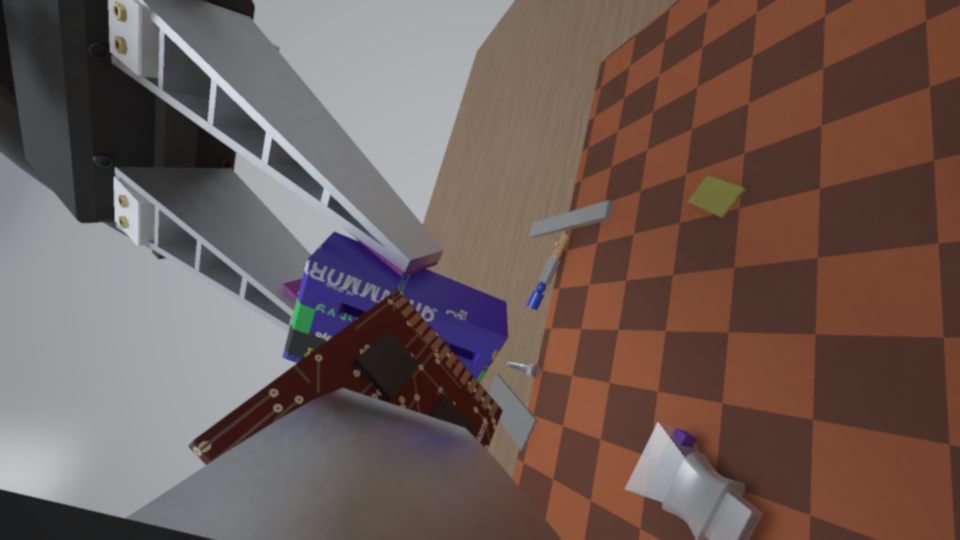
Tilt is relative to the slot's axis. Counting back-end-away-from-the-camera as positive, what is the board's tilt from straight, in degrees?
-4 degrees
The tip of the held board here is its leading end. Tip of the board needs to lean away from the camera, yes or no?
No
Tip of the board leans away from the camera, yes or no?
Yes
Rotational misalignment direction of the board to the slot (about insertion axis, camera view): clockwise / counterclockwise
clockwise
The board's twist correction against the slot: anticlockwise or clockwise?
The twist correction is anticlockwise.
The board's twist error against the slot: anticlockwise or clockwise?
The twist error is clockwise.
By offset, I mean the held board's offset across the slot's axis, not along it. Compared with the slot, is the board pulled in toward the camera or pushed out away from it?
Pulled in
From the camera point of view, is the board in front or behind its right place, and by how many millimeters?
In front, 7.3 mm
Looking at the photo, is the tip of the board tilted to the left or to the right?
To the right.
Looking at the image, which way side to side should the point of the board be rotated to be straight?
Left
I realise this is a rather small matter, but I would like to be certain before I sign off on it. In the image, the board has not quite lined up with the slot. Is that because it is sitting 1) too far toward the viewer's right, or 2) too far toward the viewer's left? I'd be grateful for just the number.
1
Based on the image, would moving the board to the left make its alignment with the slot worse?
No
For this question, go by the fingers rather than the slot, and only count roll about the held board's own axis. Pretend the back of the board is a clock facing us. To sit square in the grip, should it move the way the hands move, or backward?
It should move backward, 21°.
